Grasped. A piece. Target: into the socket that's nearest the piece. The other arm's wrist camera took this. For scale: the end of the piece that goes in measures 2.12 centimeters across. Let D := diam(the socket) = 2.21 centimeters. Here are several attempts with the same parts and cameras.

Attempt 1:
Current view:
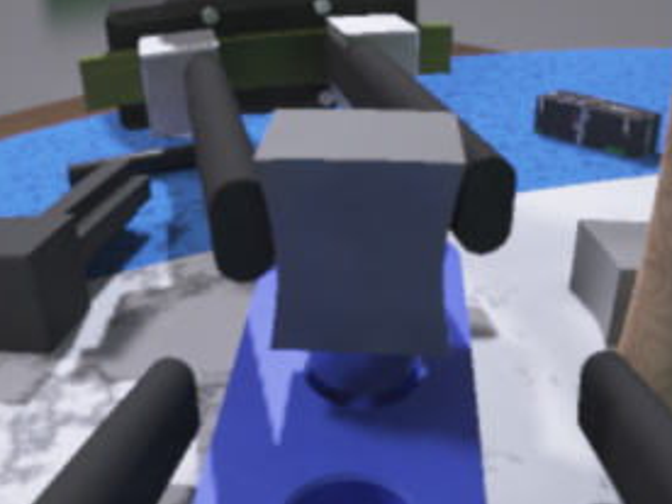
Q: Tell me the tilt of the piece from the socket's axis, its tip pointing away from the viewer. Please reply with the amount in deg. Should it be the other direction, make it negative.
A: 0
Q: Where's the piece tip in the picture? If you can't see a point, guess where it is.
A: (362,361)
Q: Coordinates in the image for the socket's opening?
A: (363,369)
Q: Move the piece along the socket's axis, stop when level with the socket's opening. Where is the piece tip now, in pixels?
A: (361,370)
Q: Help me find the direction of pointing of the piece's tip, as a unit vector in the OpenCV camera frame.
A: [0.04, 0.73, 0.68]

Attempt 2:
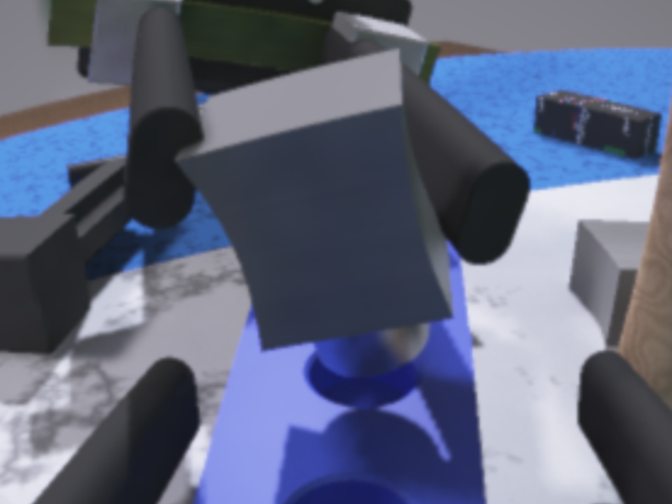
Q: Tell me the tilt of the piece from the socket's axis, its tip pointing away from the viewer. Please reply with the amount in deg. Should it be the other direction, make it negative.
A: 4
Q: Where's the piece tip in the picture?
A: (374,339)
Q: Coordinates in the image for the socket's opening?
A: (363,369)
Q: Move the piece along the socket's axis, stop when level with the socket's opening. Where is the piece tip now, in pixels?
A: (373,396)
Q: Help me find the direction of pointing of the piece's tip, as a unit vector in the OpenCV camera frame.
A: [0.30, 0.67, 0.68]

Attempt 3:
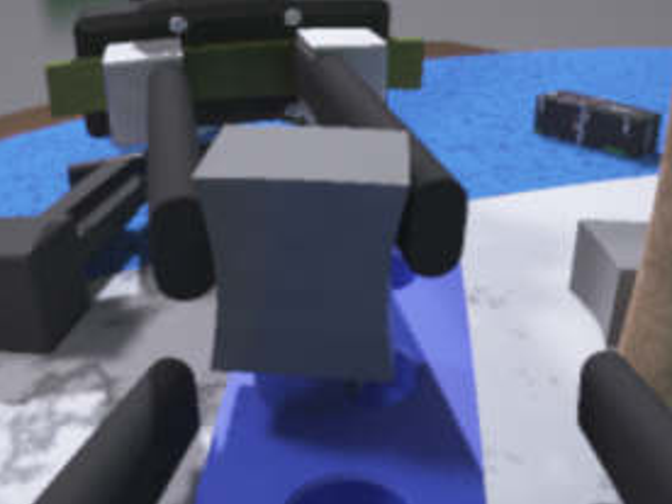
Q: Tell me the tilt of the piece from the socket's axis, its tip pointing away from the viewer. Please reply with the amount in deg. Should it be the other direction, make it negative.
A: -1
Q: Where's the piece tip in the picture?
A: (307,384)
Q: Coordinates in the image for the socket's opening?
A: (363,369)
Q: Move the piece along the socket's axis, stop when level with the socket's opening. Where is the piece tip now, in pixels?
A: (308,387)
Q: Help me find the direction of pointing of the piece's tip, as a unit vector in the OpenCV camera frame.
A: [0.00, 0.74, 0.68]

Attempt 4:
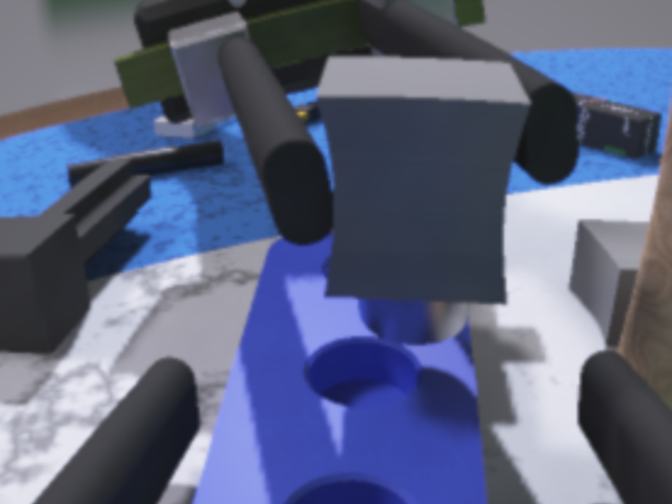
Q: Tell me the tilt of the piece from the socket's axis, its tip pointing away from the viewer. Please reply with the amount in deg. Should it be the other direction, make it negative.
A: 0
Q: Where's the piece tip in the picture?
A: (412,315)
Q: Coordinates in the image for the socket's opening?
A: (363,369)
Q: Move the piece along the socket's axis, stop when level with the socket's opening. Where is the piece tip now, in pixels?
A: (410,362)
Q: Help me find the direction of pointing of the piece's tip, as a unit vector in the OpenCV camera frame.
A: [0.04, 0.73, 0.68]

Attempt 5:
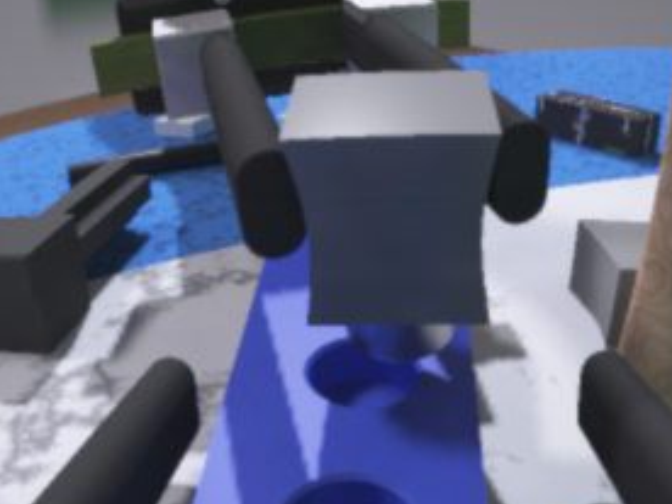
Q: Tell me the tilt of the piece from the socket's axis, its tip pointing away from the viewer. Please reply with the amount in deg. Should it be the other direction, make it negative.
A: 7
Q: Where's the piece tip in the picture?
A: (400,327)
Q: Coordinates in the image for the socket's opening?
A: (363,369)
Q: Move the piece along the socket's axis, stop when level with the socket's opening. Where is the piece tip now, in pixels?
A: (398,365)
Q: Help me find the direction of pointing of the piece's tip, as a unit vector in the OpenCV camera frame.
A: [0.11, 0.64, 0.76]

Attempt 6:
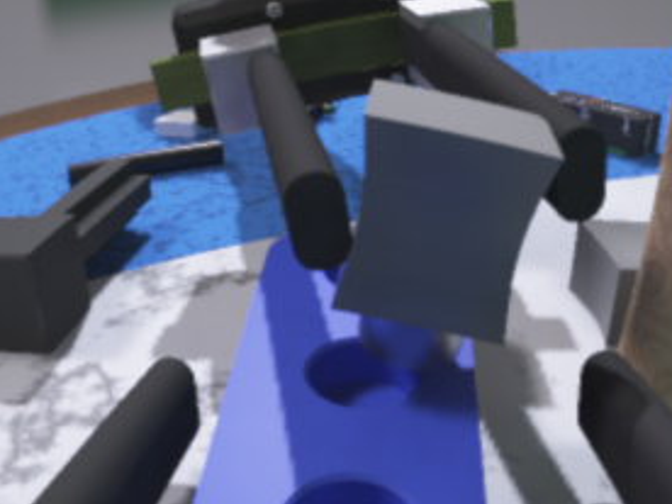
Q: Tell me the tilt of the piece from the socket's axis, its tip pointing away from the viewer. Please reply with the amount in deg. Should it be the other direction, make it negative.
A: -2
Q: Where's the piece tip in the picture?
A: (408,341)
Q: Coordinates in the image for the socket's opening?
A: (363,369)
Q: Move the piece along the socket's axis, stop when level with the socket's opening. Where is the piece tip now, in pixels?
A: (407,360)
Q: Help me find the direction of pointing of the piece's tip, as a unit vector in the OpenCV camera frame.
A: [-0.13, 0.74, 0.66]

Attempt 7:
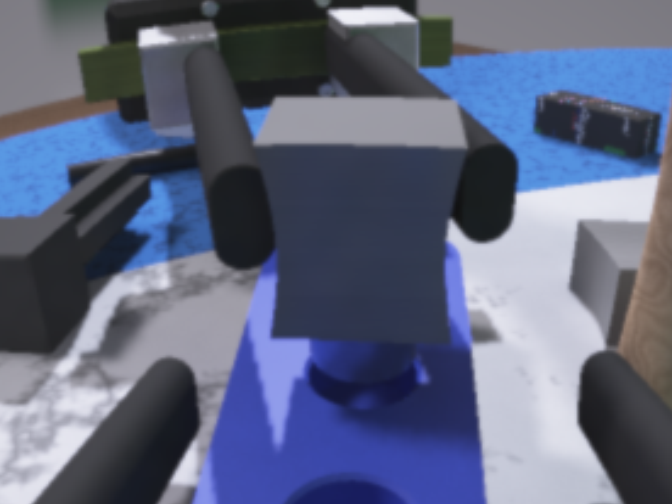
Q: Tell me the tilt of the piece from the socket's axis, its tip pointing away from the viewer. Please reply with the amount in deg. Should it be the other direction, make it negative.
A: 0
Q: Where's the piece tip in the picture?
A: (363,351)
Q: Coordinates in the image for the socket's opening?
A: (363,369)
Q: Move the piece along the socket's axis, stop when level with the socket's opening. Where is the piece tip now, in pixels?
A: (363,369)
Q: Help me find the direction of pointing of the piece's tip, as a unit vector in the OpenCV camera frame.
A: [0.04, 0.73, 0.68]

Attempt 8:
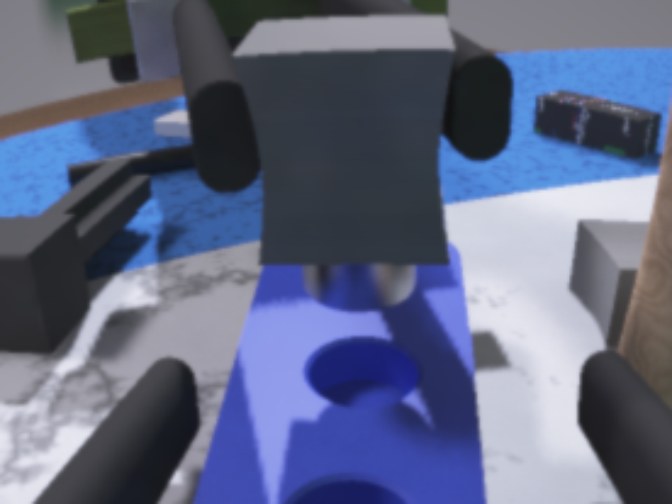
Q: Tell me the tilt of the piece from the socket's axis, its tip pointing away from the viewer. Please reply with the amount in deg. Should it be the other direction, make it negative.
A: 1
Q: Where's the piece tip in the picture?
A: (359,283)
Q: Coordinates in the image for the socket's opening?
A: (363,369)
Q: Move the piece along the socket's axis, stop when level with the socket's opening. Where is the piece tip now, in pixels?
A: (359,364)
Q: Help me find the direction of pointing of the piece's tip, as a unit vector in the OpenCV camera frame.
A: [0.08, 0.72, 0.69]
